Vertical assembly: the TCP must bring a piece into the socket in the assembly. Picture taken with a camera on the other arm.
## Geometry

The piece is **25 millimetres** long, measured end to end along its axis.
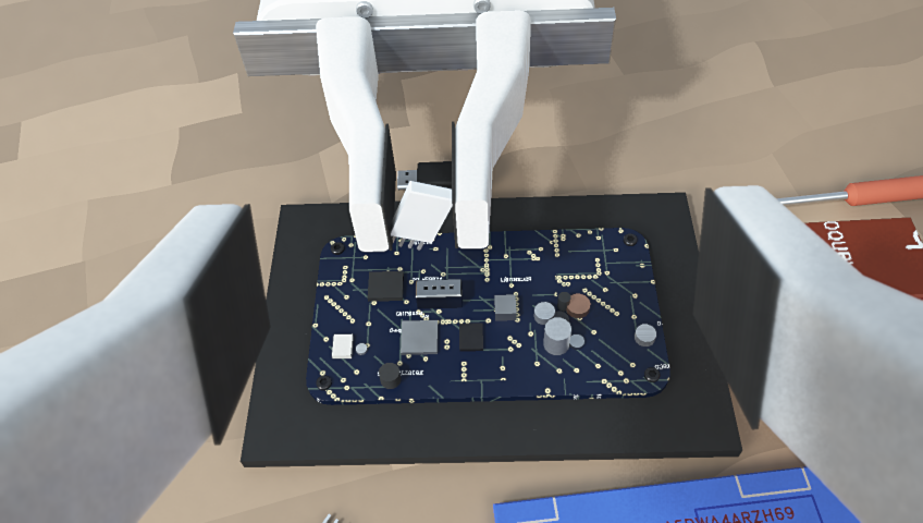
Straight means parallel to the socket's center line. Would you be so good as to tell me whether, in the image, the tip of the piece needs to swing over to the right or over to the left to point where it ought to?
It needs to swing 20.1° over to the right.

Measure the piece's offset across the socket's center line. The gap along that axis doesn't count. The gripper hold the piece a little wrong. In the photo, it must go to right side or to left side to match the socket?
Right side

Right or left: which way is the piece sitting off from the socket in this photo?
left

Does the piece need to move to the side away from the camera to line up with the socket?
Yes

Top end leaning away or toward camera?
toward

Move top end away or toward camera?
away

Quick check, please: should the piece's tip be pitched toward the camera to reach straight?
Yes
